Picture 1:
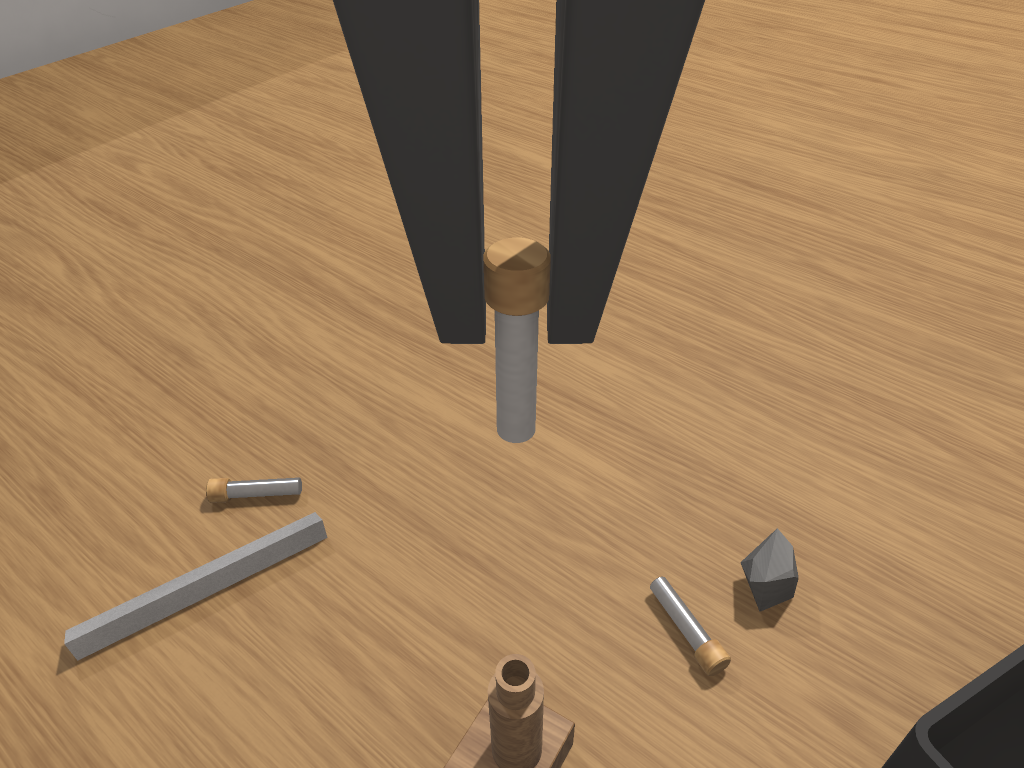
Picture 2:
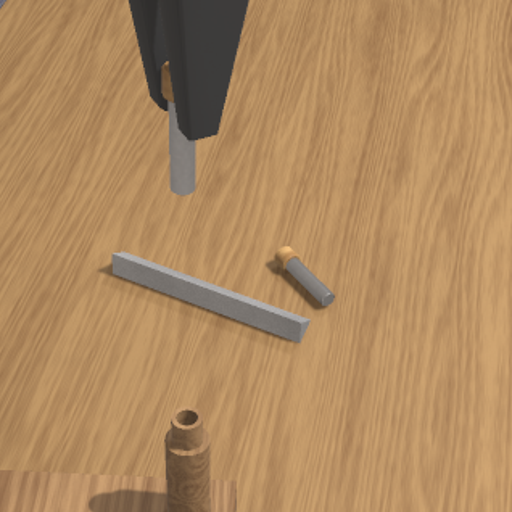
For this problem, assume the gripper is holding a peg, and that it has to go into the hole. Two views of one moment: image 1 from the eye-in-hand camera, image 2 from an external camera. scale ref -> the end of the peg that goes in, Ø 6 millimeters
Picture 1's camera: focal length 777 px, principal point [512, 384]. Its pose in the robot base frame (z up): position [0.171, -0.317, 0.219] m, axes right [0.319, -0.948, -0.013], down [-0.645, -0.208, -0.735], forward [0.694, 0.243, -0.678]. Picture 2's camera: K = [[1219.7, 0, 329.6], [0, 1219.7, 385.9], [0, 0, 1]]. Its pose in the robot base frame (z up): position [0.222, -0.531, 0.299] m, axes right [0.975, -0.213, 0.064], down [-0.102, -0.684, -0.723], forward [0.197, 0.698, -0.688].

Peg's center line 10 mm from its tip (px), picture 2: [182, 152]
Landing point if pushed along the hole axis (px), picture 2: [188, 419]
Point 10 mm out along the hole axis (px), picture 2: [186, 392]
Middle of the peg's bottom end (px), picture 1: [516, 430]
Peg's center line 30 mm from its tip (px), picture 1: [516, 267]
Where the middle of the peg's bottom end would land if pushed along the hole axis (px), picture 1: [519, 672]

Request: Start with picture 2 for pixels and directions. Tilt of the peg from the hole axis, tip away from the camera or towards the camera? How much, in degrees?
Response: Away, 1°
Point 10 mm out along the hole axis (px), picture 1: [514, 650]
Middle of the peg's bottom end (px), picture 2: [182, 188]
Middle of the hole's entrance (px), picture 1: [515, 672]
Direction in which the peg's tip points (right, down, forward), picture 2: [-0.07, 0.72, 0.69]
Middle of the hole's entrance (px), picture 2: [186, 417]

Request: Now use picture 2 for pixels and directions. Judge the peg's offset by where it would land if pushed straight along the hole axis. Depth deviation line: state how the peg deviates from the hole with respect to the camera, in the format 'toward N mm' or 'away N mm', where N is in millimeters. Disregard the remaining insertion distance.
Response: toward 0.8 mm
